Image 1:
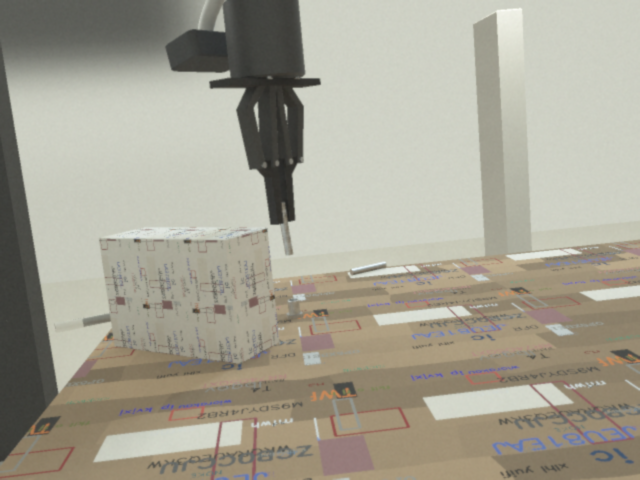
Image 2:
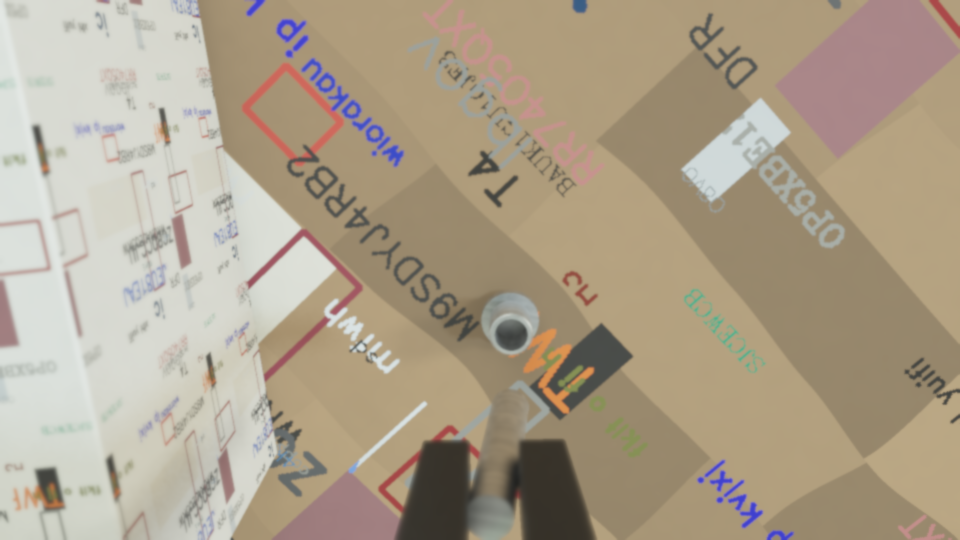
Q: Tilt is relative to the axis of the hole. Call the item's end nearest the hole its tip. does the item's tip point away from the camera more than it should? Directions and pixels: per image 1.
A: yes

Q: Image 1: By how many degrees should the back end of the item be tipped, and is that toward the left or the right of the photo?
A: 4°, toward the right.

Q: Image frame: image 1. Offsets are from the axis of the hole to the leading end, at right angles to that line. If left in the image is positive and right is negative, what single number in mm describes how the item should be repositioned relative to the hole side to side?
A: +1 mm

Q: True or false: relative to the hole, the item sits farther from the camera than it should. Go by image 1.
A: False
